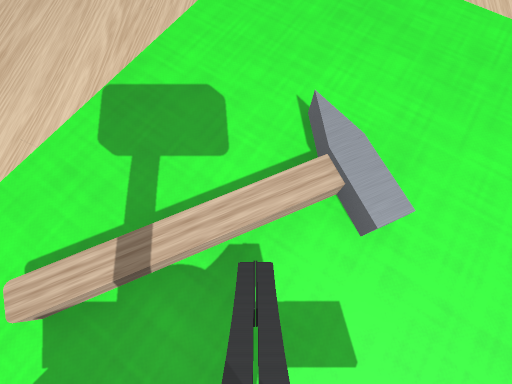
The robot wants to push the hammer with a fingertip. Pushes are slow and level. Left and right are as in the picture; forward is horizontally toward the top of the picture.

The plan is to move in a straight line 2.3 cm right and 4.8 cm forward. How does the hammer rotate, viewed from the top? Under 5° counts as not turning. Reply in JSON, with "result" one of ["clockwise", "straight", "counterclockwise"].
{"result": "clockwise"}
